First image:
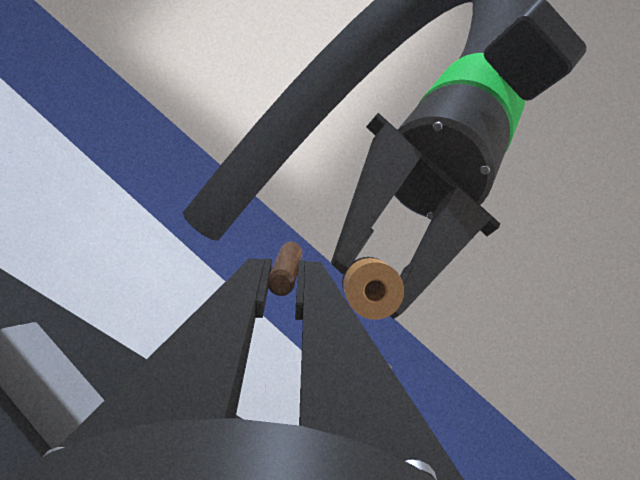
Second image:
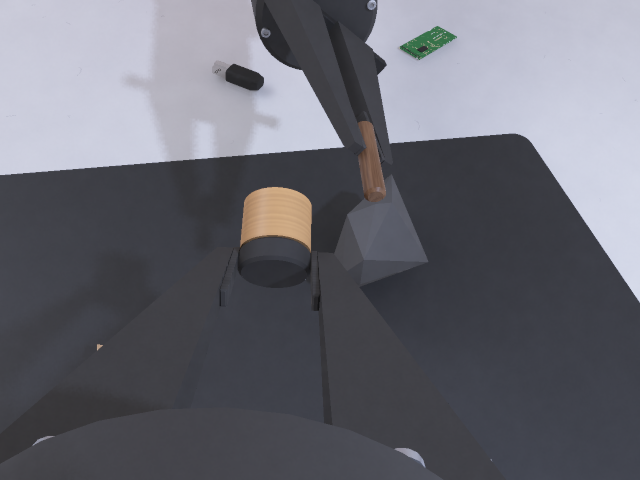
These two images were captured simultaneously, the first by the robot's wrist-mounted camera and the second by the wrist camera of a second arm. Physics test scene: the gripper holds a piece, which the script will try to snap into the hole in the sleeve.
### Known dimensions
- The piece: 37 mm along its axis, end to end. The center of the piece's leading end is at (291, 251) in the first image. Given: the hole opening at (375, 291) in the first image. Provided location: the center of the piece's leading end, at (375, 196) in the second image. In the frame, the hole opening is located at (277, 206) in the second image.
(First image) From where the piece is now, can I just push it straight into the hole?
No. Tilt the piece's back end 3° to the right and 9° toward the top of the picture, pivoting on its tip. Shift the piece 30.8 mm to the right and 15.6 mm toward the bottom of the picture. Then slide it straight in.
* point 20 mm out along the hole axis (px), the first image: (383, 300)
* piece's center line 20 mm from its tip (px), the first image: (286, 267)
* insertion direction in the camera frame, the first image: [-0.03, -0.06, 1.00]
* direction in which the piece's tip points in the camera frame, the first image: [0.03, -0.22, 0.98]
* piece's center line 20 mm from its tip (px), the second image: (368, 157)
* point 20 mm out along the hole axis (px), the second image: (280, 156)
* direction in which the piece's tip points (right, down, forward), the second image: [0.07, 0.79, -0.61]
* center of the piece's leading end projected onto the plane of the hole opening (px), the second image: (377, 224)
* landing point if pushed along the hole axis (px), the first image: (292, 249)
